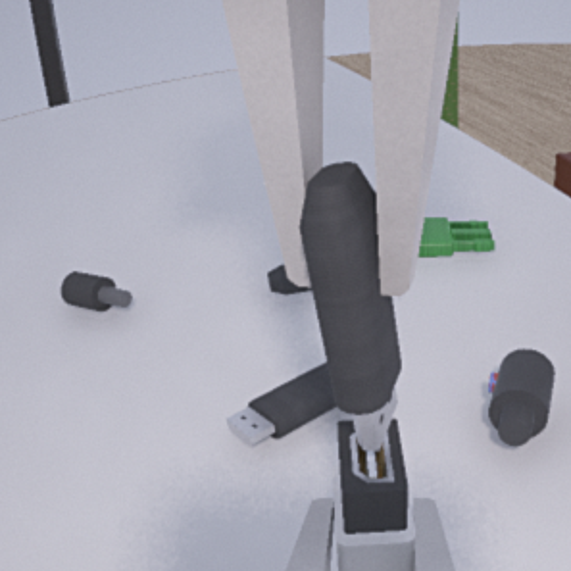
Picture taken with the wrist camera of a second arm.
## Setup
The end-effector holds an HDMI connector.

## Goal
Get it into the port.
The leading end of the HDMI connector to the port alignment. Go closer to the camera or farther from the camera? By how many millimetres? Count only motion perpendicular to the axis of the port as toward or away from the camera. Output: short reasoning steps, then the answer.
Tip at [377, 426], port at [370, 453]
Gap along the axis ≈ 5.1 mm
Pushed straight in, it lands at [377, 448]
Its miss has a component of 4.8 px farther from the camera
Scale that way ≈ 3.4 px/mm
Offset = 4.8 / 3.4 = 1.4 mm
So: 1.4 mm closer

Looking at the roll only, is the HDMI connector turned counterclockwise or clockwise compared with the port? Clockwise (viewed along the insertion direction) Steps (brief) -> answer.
Across its tip, its midline runs from [365, 425] to [389, 427]
Matched to the port, that would run from [364, 428] to [389, 424]
So it's rolled about 19° clockwise
So: clockwise

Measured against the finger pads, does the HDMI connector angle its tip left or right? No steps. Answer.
right

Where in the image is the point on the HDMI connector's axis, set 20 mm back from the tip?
[360, 332]

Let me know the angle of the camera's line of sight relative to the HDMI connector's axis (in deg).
53

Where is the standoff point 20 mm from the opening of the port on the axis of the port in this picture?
[369, 360]

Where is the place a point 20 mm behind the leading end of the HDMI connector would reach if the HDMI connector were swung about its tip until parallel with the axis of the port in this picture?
[375, 330]

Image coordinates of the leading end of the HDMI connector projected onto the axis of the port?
[370, 431]
